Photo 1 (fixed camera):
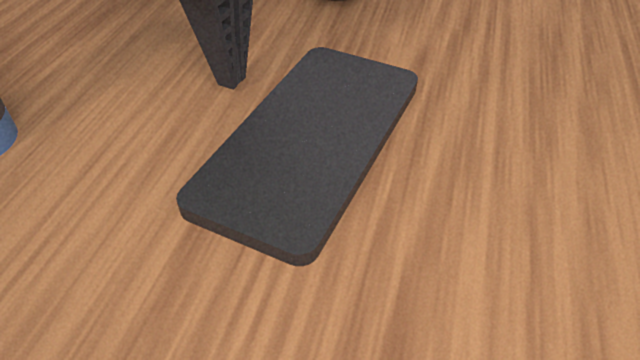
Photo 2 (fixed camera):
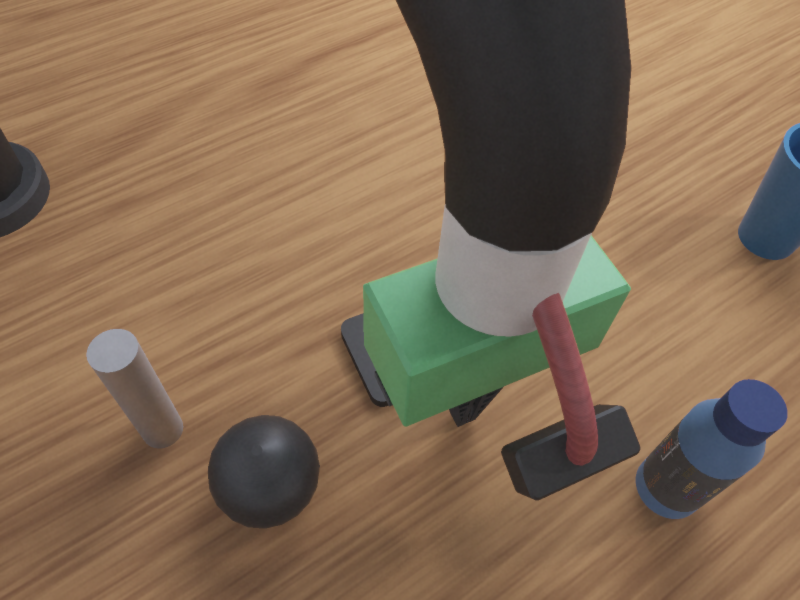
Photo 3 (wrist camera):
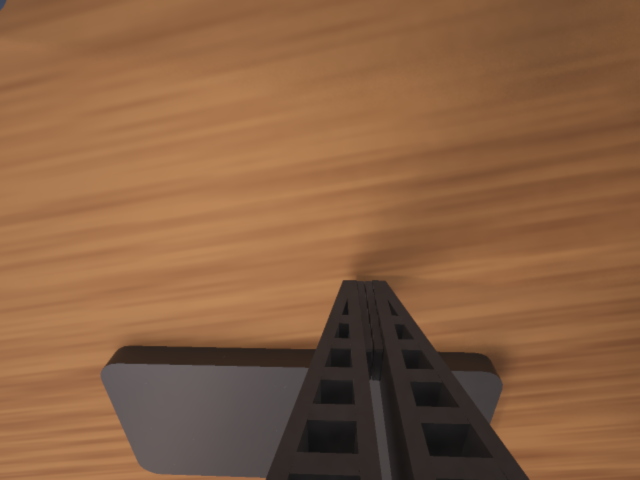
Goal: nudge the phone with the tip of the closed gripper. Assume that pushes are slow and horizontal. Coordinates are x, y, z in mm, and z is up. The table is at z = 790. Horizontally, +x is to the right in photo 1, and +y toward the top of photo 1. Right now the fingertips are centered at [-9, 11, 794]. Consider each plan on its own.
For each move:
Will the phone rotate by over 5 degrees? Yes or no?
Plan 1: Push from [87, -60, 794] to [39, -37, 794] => No
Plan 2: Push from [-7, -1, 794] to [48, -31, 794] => Yes
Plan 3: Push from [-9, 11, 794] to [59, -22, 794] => Yes
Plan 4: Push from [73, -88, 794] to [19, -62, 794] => Yes
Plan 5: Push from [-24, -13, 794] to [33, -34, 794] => No
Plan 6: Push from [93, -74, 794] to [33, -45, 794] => Yes
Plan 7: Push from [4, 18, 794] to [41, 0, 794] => Yes
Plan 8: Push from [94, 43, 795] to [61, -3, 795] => No
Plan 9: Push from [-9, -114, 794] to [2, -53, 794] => Yes
